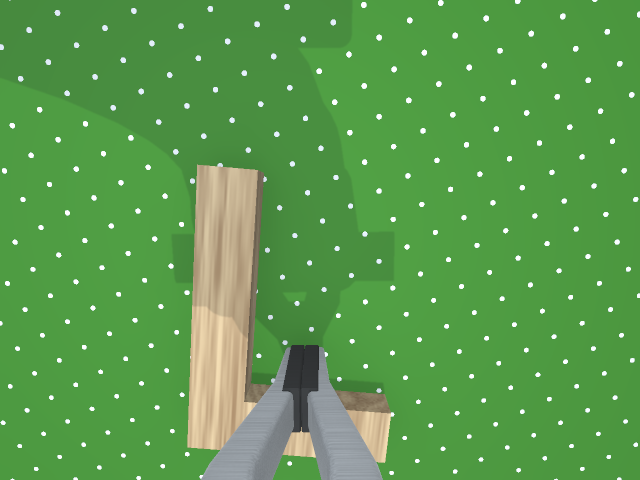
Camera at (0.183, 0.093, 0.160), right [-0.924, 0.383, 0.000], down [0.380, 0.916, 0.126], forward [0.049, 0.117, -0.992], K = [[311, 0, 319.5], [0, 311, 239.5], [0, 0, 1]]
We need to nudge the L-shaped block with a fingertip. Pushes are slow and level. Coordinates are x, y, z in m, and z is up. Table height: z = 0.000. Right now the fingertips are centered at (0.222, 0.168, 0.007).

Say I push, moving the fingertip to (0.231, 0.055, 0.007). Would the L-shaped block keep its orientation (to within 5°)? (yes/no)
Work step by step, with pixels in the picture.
The push goes from (305, 362) to (198, 164).
In the picture, it goes mostly up.
The center of mass is at (257, 350).
The push's line passes right of the center of mass.
Pushing up, right of the center of mass, turns it counterclockwise.
Answer: no

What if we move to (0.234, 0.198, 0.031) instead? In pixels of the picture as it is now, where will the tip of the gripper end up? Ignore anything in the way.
(304, 455)

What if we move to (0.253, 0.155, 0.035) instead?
(224, 394)

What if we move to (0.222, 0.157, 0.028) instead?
(293, 365)

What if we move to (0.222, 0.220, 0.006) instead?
(342, 443)
